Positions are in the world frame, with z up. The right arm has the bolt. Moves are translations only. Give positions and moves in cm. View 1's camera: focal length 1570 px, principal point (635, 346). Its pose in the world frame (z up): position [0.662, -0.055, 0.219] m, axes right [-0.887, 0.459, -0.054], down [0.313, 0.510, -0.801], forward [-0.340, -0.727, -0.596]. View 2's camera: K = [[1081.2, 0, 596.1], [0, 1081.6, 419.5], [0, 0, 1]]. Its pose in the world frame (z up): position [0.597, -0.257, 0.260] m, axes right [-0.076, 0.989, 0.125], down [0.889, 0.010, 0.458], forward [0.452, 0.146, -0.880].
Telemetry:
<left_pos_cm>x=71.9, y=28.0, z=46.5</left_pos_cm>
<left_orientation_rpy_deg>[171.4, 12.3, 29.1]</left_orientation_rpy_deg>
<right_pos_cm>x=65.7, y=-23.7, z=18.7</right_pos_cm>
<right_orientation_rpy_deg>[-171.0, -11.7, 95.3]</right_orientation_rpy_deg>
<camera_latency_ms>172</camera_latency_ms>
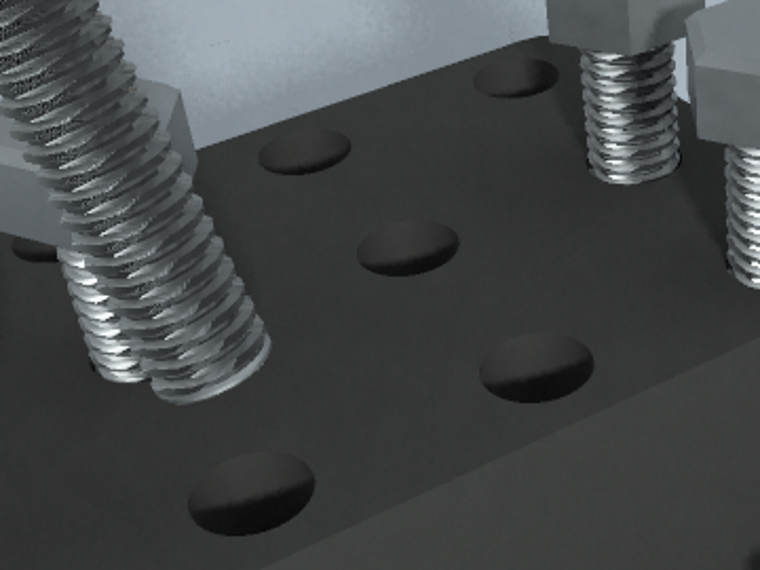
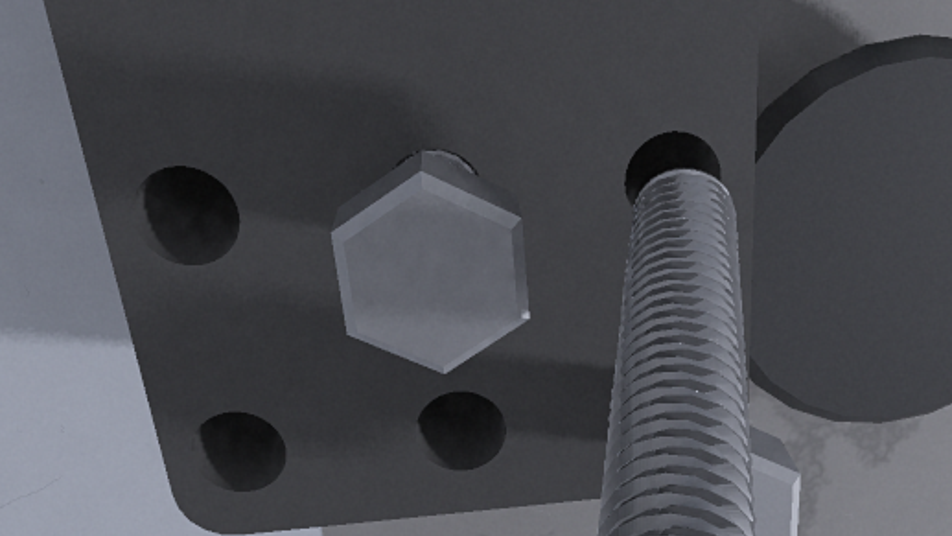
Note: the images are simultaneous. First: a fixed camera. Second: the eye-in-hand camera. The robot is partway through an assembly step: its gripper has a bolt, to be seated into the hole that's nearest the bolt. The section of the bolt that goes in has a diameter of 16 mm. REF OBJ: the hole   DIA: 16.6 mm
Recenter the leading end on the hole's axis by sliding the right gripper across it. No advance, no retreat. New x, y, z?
x=65.7, y=-23.5, z=18.7
